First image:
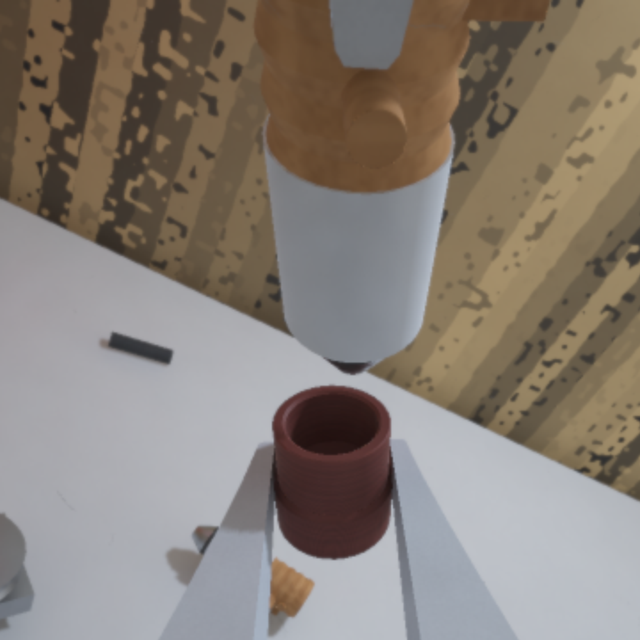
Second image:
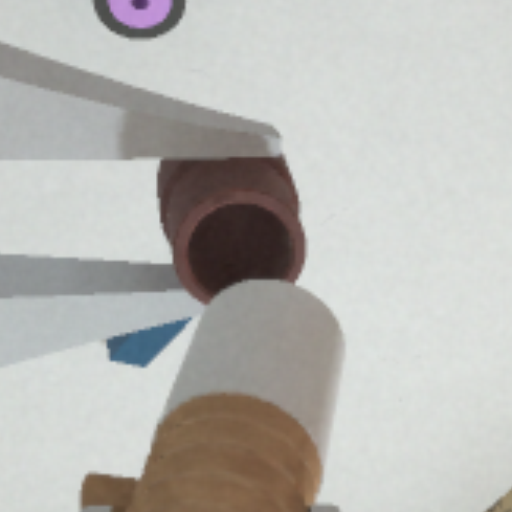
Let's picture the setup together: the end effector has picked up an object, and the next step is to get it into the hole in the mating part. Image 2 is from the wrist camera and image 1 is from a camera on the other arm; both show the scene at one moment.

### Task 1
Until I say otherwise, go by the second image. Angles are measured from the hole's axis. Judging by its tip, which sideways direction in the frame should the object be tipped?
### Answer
Left
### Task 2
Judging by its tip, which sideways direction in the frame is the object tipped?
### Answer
Right
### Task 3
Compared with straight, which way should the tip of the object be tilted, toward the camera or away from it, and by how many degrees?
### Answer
Toward the camera, 5°
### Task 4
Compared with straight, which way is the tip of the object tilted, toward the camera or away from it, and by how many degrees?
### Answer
Away from the camera, 5°
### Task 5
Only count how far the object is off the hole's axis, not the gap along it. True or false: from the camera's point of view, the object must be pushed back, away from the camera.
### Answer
False
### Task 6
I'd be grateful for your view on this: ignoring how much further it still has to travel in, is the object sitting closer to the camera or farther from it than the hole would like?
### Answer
farther
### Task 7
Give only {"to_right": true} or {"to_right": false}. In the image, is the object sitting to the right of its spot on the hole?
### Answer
{"to_right": true}
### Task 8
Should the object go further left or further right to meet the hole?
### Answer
left
